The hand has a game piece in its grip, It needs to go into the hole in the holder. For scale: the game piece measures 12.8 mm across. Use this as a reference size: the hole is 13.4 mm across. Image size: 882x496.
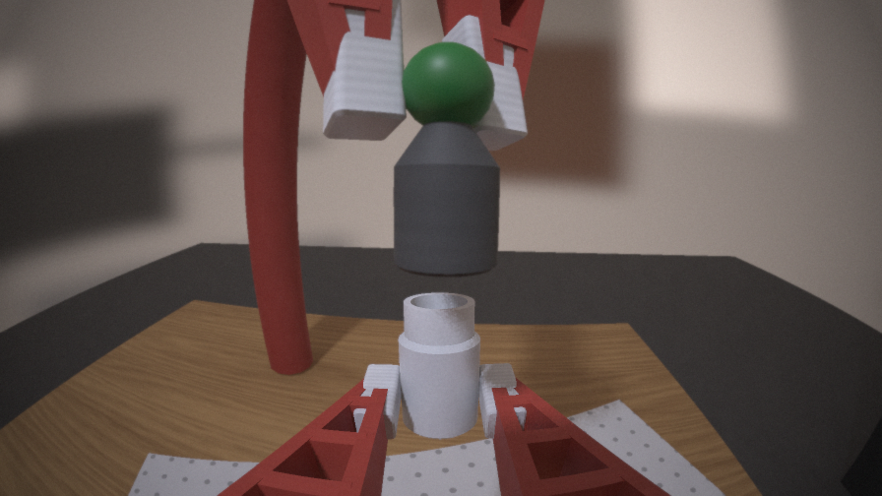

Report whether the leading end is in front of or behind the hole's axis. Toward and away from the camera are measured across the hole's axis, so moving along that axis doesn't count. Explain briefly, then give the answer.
Leading end at [445, 265], hole at [439, 301]
Gap along the axis ≈ 14.4 mm
Pushed straight in, it lands at [446, 370]
Its miss has a component of 64.5 px toward the viewer
Scale that way ≈ 1.78 px/mm
Offset = 64.5 / 1.78 = 36.2 mm
So: In front

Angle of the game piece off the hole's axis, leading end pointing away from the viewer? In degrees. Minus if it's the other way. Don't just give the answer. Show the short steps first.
If it were straight, the game piece would be seen about 81° from end-on
It's seen about 77° from end-on
Its back end leans 81 - 77 = 4° toward the viewer, so its leading end points away from the viewer
So: 4

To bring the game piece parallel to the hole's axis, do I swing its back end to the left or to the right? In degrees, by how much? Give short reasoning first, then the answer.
Leading end at [445, 265]
20 mm back along its center line: [447, 103]
If it were straight, that would be at [445, 106]
The difference has a component of 2.4 px to the right
At about 8.11 px/mm, that's 2.4 / 8.11 = 0.3 mm
Its back end leans asin(0.3 / 20) = 1° that way, so its leading end points to the left
So: 1° left
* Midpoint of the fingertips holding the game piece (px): [431, 134]
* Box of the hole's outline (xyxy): [410, 294, 467, 309]
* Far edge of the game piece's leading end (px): [445, 256]
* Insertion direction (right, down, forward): [0.00, 0.99, 0.11]
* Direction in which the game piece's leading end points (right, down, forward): [-0.01, 0.99, 0.17]
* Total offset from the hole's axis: 36.3 mm
